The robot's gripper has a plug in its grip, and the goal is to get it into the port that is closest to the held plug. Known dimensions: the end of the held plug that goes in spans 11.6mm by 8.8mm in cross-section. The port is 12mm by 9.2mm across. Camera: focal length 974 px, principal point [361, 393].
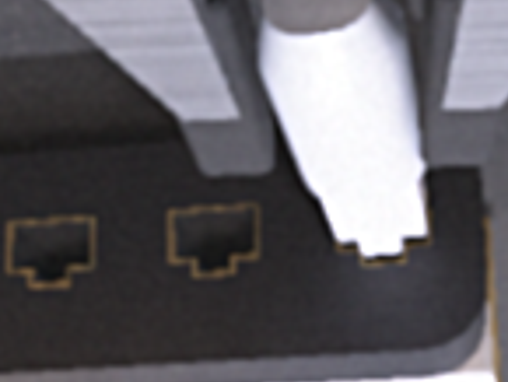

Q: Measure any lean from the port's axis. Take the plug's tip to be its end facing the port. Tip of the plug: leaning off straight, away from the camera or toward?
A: Toward
